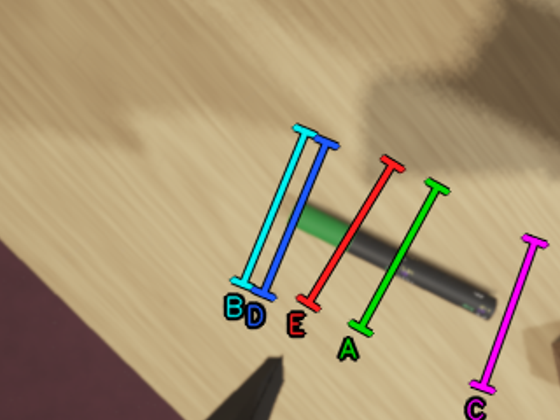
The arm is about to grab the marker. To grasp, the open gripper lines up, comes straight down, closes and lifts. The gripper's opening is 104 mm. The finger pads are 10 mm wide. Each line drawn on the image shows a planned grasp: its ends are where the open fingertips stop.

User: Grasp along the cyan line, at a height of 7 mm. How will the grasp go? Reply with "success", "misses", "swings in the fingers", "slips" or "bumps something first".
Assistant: misses
